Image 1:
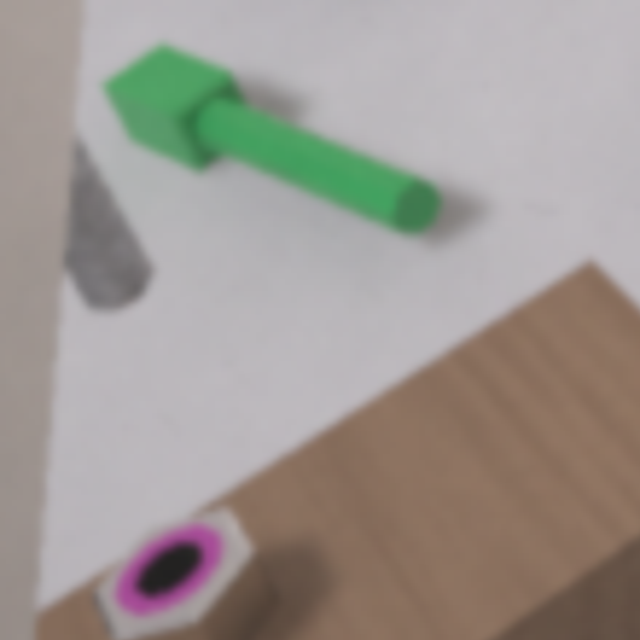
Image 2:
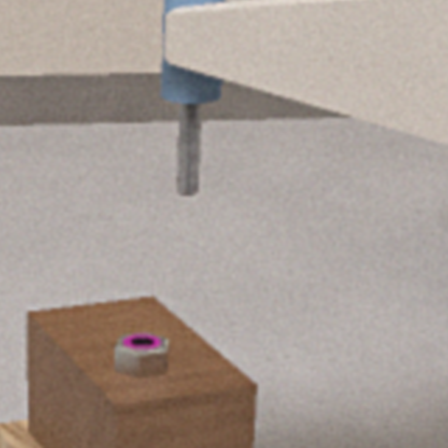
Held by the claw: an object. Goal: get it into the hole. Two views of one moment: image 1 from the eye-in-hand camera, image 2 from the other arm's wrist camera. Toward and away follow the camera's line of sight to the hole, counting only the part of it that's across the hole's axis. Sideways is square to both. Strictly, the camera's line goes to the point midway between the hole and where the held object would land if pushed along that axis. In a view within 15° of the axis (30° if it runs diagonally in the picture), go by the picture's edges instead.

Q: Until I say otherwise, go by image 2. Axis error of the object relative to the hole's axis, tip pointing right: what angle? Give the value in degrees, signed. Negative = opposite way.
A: 0.0

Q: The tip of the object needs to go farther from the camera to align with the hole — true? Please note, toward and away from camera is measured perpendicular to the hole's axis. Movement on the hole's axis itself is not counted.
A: No

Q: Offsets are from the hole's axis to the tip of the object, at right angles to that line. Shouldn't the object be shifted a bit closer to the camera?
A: Yes

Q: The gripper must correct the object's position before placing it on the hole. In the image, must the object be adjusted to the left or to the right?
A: To the left

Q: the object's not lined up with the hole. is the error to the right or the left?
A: to the right

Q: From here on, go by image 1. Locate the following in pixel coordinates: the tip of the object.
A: (123, 293)

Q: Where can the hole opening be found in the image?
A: (169, 569)

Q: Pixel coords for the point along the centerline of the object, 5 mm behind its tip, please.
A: (84, 225)

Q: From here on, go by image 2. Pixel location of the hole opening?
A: (142, 342)

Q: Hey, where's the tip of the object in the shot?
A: (187, 193)

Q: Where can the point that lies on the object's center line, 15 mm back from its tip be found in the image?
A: (190, 112)

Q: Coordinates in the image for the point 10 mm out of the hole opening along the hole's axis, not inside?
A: (143, 291)

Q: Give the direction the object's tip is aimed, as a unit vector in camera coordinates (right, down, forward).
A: [0.00, 0.90, 0.45]

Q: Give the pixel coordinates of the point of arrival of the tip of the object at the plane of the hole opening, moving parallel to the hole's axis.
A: (182, 324)

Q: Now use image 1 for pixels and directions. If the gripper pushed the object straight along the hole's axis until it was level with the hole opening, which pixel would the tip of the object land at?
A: (304, 607)
